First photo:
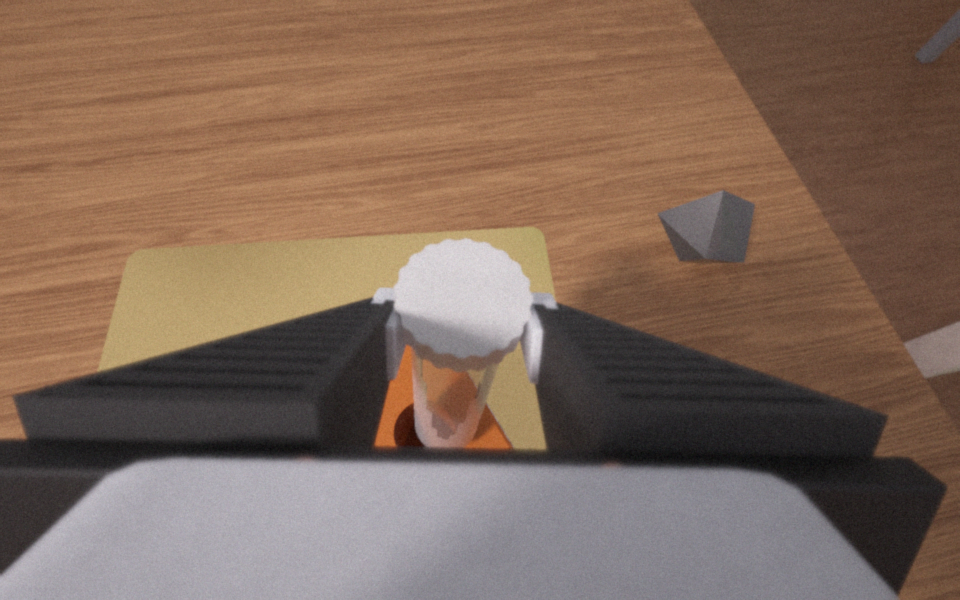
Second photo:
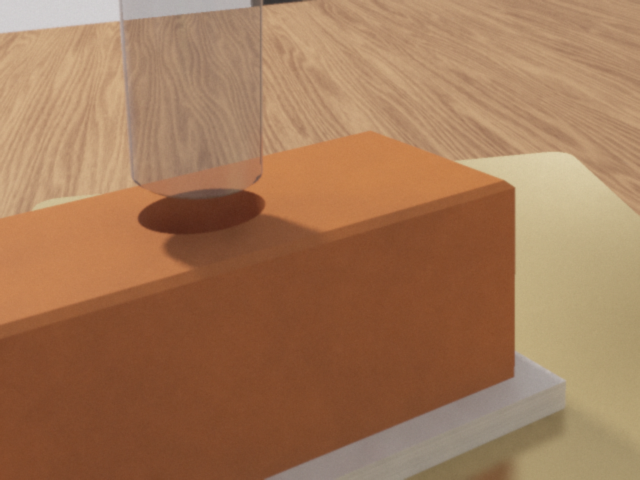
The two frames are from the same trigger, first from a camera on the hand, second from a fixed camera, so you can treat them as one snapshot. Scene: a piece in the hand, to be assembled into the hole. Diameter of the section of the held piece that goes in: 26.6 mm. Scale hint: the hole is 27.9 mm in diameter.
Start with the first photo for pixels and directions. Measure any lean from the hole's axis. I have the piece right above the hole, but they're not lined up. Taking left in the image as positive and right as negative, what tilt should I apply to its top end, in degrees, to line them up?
4°
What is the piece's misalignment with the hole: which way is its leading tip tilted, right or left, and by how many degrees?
Left, 4 degrees
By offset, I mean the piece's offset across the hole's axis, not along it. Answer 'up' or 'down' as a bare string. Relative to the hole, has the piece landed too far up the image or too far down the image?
up
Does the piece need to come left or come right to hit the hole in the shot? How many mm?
Left, 9.8 mm
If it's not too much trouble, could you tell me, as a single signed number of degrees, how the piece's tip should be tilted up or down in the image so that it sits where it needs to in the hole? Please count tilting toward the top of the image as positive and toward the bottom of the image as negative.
+6°
